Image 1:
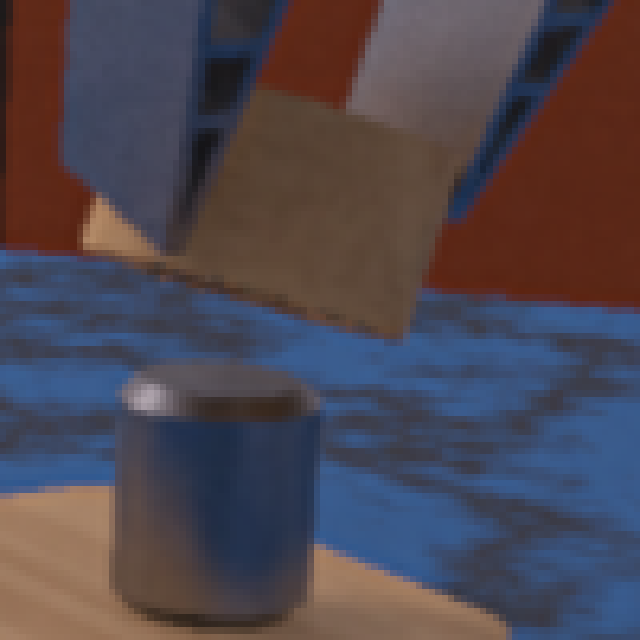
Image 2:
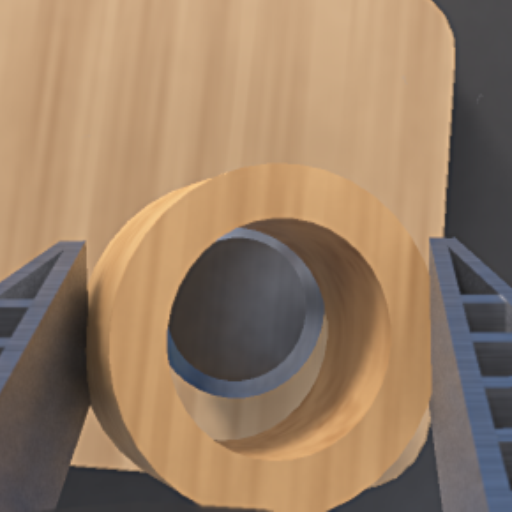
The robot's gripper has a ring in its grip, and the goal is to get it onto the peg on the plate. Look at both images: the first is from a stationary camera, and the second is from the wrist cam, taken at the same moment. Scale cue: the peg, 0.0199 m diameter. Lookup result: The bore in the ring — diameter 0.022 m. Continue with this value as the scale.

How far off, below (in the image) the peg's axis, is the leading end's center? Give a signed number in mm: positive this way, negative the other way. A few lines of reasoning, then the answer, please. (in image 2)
Leading end at (230, 331), peg at (236, 308)
Gap along the axis ≈ 8.8 mm
Pushed straight on, it lands at (236, 328)
Its miss has a component of 20.0 px down in the image
Scale that way ≈ 9.09 px/mm
Offset = 20.0 / 9.09 = 2.2 mm
So: 2.2
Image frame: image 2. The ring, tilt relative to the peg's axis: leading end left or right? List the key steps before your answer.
Leading end at (230, 331)
10 mm back along its center line: (256, 334)
If it were straight, that would be at (222, 336)
The difference has a component of 33.7 px right
At about 10.07 px/mm, that's 33.7 / 10.07 = 3.3 mm
Its rear end leans asin(3.3 / 10) = 19° that way, so its leading end points left
So: left
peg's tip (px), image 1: (220, 378)
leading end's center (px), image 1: (241, 295)
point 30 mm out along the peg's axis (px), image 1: (237, 76)
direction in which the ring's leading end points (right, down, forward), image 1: [-0.29, 0.96, 0.00]
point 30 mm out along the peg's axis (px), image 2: (211, 316)
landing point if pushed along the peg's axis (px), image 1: (236, 383)
